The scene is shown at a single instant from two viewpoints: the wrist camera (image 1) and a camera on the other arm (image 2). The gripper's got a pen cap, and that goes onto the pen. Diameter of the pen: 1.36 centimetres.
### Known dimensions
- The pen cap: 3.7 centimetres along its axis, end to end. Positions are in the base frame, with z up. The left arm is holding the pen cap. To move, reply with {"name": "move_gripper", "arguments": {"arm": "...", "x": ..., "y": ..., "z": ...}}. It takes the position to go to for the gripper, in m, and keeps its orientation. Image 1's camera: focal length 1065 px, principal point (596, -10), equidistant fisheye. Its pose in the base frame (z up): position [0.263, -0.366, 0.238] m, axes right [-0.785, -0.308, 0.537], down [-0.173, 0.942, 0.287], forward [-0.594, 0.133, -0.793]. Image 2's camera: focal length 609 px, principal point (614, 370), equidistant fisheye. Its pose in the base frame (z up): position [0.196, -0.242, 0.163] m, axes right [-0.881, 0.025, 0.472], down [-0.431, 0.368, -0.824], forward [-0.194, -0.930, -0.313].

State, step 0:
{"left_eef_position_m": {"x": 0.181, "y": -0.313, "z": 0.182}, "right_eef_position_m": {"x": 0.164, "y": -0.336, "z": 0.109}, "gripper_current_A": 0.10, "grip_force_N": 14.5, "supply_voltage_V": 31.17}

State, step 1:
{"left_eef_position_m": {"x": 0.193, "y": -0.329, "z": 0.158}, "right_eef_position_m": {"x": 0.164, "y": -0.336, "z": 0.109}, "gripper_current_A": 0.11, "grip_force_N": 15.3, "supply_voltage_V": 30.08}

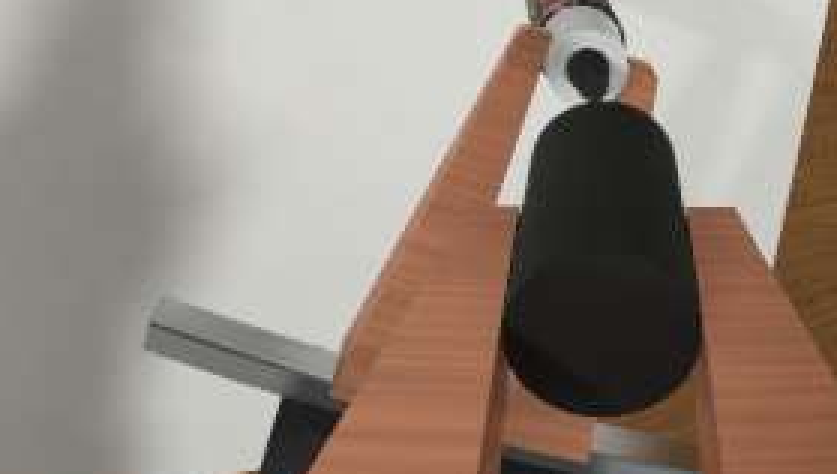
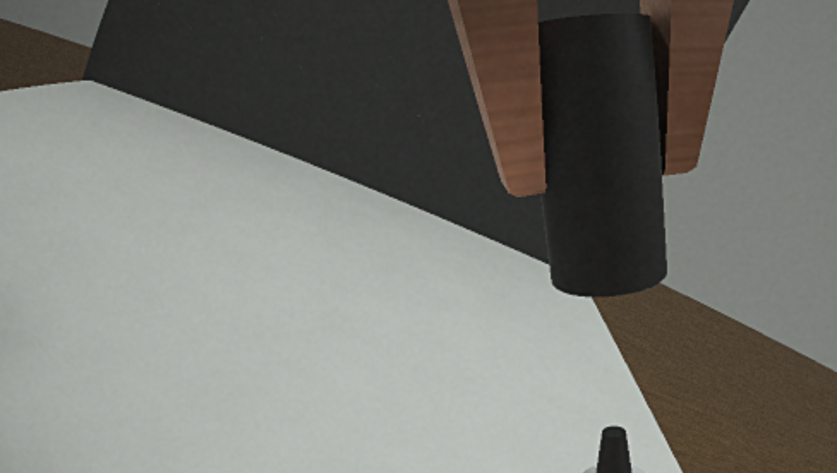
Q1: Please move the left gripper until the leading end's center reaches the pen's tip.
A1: {"name": "move_gripper", "arguments": {"arm": "left", "x": 0.180, "y": -0.332, "z": 0.135}}
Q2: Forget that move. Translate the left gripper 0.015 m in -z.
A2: {"name": "move_gripper", "arguments": {"arm": "left", "x": 0.193, "y": -0.329, "z": 0.143}}
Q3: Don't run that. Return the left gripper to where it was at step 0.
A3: {"name": "move_gripper", "arguments": {"arm": "left", "x": 0.181, "y": -0.313, "z": 0.182}}
